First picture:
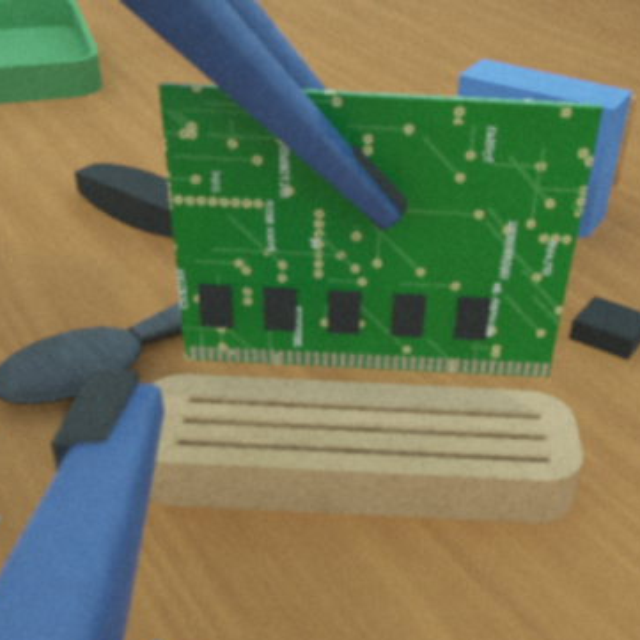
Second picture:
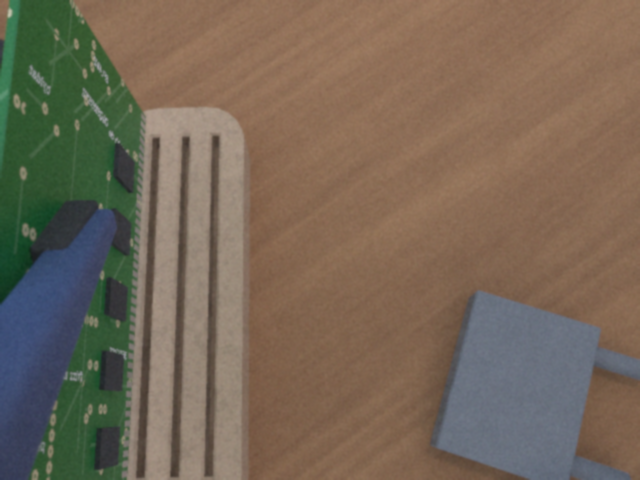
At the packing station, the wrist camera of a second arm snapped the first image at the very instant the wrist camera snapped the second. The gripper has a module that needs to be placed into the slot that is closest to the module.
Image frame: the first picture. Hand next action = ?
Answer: It's lined up and straight, so push it straight in.
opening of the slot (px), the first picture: (365, 406)
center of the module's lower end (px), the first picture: (367, 367)
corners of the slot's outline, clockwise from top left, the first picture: (196, 396), (534, 412), (535, 417), (194, 401)
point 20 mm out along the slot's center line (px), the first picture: (368, 336)
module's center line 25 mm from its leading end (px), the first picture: (372, 271)
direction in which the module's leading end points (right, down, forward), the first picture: [-0.04, 0.77, 0.64]
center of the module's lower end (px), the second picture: (134, 286)
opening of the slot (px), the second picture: (148, 295)
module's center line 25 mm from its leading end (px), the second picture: (94, 262)
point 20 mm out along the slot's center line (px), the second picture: (122, 279)
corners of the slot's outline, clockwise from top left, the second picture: (151, 141), (159, 141), (144, 471), (135, 471)
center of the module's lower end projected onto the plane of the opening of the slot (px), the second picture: (148, 295)
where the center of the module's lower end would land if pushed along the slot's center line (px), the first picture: (365, 406)
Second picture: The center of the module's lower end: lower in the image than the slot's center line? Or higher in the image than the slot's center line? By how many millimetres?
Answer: 0.0 mm
